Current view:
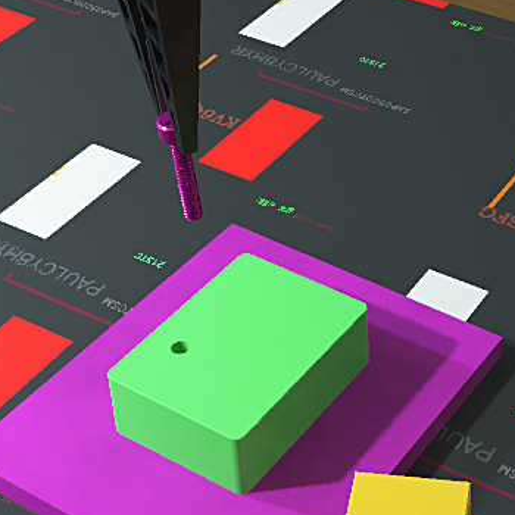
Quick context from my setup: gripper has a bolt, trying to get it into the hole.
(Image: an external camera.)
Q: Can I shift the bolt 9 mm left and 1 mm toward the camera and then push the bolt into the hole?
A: No. Tilt the bolt's upper end 4 deg right, pivoting on its leading end. Then make that move, and slide it straight in.
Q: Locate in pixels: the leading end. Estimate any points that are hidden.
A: (194, 215)
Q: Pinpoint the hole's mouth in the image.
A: (180, 347)
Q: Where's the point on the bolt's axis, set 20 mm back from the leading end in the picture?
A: (184, 167)
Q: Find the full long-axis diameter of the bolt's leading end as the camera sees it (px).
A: 18 px
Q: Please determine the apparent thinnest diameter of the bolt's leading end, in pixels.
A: 11 px
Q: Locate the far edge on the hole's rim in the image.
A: (179, 341)
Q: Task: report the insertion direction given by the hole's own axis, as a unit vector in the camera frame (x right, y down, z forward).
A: [-0.03, 0.83, 0.56]
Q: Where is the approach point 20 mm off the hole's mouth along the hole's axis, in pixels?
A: (175, 304)
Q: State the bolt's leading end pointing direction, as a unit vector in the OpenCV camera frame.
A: [0.04, 0.81, 0.59]
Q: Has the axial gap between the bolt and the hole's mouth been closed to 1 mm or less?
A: No
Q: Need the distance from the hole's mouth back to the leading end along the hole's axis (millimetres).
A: 56 mm
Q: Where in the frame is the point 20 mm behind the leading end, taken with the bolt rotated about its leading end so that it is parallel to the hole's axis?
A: (189, 165)
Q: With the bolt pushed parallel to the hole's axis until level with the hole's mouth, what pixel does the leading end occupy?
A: (207, 342)
